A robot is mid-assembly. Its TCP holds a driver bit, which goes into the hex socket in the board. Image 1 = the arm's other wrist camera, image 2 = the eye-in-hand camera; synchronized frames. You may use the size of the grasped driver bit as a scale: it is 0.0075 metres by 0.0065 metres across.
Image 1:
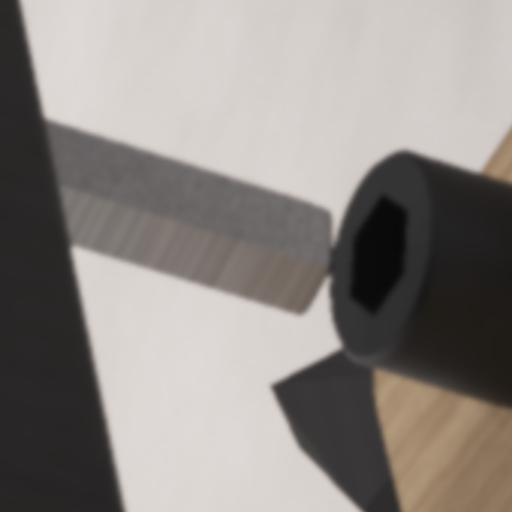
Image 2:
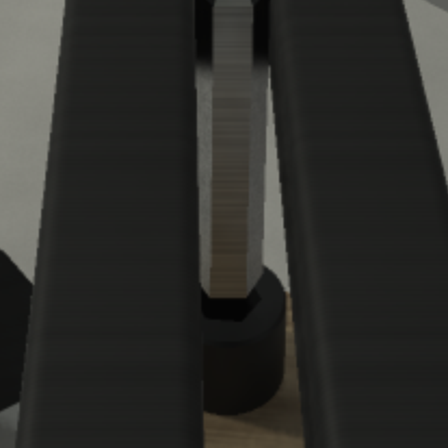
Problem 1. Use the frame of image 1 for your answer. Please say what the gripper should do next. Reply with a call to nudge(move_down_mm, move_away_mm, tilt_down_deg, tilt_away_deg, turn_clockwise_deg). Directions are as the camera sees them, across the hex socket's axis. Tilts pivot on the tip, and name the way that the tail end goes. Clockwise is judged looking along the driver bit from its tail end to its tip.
nudge(-1.5, 2.2, 0, 0, 6)
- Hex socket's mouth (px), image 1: (378, 254)
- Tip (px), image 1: (309, 259)
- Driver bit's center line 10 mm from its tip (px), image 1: (158, 212)
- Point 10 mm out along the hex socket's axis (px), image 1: (230, 208)
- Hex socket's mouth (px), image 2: (226, 296)
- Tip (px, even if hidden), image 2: (227, 277)
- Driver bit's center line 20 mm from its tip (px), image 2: (229, 123)
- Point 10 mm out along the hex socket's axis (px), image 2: (227, 223)
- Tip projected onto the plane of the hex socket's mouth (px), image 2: (226, 315)
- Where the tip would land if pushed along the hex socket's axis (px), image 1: (388, 283)
